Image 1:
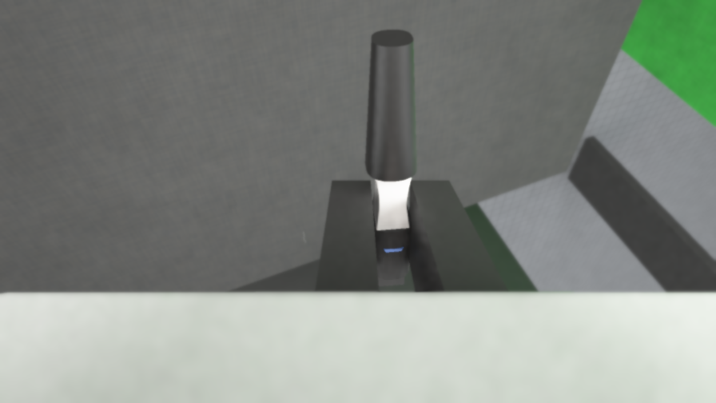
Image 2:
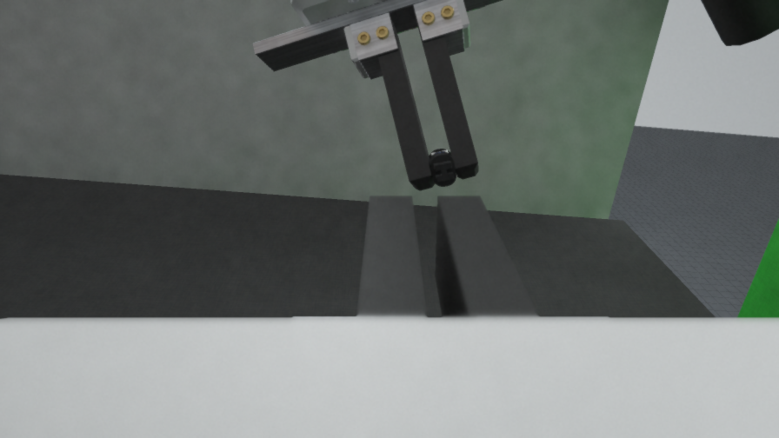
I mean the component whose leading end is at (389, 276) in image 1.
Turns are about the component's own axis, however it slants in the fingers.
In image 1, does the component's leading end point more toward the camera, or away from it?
away
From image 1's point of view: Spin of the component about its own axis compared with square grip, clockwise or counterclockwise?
counterclockwise
